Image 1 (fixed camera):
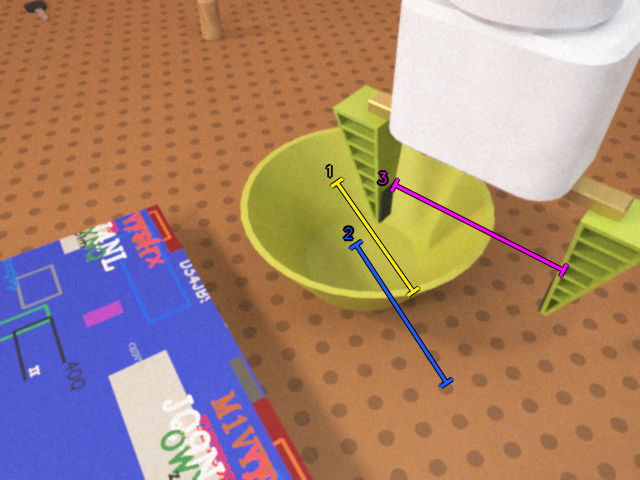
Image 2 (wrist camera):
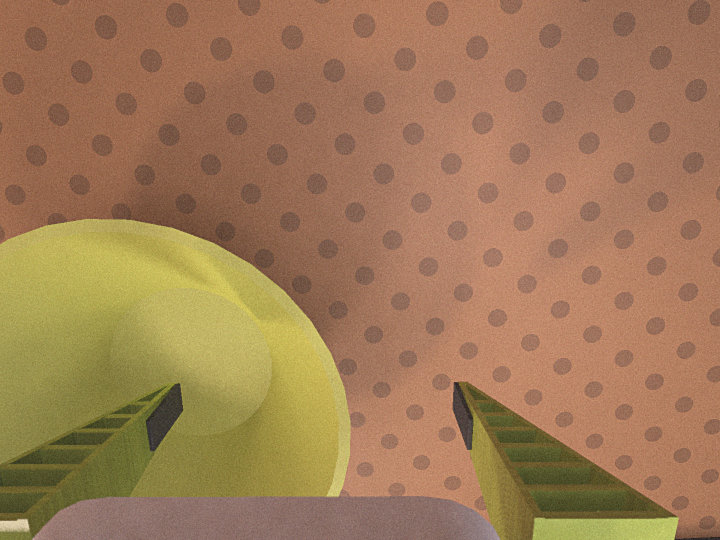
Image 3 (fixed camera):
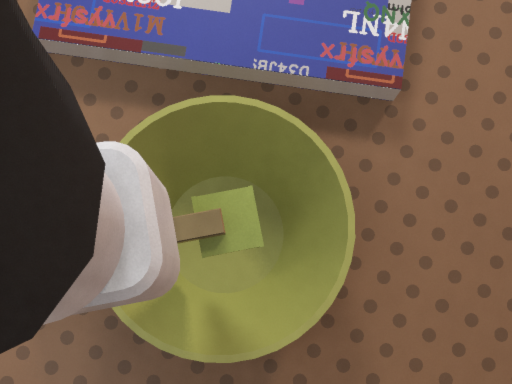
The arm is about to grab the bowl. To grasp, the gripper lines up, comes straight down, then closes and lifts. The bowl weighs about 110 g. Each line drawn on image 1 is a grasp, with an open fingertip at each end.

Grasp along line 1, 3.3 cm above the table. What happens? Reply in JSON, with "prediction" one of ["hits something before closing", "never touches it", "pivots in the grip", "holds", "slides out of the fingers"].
{"prediction": "hits something before closing"}
